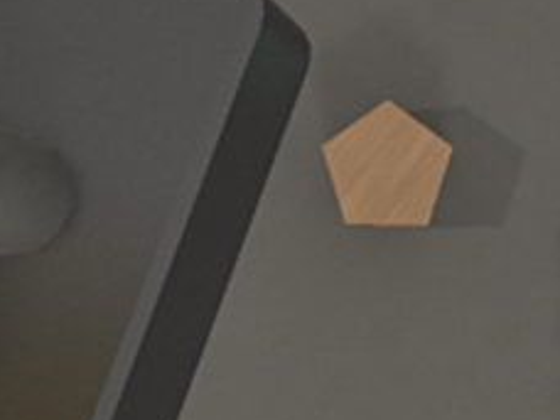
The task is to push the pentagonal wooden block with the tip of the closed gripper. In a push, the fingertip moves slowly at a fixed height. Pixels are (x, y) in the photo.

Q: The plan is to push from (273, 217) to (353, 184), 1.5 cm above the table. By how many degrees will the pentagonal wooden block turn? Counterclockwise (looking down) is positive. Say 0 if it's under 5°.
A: 0
